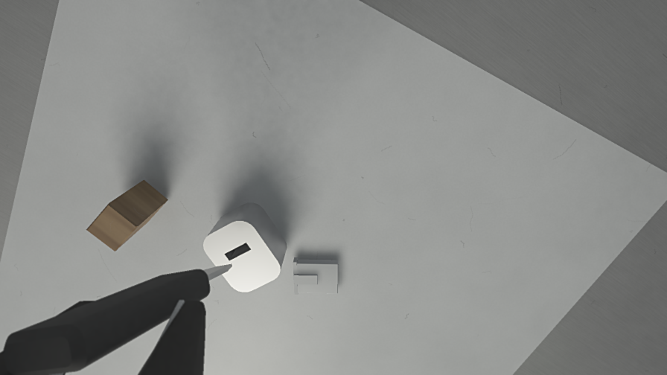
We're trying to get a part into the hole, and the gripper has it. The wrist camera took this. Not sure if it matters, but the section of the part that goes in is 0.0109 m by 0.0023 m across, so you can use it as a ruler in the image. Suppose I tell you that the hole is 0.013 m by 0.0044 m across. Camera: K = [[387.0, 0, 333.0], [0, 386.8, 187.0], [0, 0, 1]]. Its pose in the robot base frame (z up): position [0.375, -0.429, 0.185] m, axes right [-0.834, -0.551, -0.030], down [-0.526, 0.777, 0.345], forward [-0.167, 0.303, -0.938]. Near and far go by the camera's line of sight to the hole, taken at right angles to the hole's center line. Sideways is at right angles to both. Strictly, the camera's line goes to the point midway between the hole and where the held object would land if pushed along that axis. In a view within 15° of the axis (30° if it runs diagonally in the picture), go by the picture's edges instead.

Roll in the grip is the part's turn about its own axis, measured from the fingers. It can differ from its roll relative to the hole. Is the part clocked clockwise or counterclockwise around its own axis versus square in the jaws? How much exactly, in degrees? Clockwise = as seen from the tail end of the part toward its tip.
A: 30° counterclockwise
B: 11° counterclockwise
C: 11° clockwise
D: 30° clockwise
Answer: B

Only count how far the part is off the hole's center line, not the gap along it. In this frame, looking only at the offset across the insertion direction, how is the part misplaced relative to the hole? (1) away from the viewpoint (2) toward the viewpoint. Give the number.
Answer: 2

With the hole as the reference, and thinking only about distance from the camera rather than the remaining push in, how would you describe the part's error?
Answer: Closer to the camera than the target

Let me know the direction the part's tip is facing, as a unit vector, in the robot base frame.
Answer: [-0.32, 0.16, -0.93]

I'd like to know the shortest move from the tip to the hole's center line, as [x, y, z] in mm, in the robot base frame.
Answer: [-2.2, 1.0, 0.0]

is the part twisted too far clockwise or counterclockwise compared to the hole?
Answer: clockwise

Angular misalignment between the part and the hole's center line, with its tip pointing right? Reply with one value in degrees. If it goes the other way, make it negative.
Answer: 18

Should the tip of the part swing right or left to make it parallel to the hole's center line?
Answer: Left

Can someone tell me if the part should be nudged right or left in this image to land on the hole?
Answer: It should be nudged right.

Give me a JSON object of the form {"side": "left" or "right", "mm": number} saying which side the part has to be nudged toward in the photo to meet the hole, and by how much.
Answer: {"side": "right", "mm": 2.1}

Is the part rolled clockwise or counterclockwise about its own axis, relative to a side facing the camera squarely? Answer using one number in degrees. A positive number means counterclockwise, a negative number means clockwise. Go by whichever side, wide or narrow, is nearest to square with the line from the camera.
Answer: -14

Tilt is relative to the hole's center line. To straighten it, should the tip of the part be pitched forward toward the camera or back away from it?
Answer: The tip should be pitched forward toward the camera.

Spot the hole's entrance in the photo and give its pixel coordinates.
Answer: (237, 251)

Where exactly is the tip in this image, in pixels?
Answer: (224, 266)

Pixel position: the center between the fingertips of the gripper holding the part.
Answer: (143, 305)

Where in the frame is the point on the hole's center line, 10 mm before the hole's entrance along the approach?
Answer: (231, 262)

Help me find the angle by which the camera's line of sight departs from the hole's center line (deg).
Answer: 33°

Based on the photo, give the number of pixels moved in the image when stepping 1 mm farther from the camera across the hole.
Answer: 1.8

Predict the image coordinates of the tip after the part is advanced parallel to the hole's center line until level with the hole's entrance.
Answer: (234, 248)
